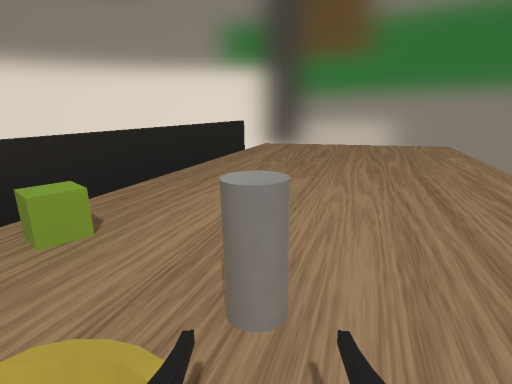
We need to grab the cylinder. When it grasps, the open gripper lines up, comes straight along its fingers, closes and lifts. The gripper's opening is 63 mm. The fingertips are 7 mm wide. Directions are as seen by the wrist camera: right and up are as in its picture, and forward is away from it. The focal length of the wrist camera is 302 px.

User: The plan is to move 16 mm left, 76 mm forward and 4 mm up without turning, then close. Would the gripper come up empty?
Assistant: Yes.
